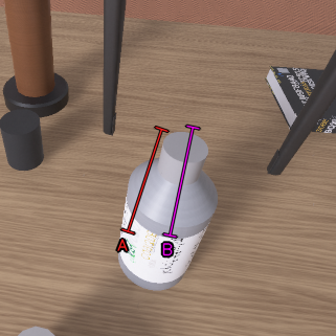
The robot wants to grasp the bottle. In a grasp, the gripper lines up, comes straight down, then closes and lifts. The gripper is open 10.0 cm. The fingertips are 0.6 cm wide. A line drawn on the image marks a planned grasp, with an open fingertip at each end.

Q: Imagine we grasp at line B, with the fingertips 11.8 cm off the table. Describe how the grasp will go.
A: It's held firmly, and lifts cleanly.
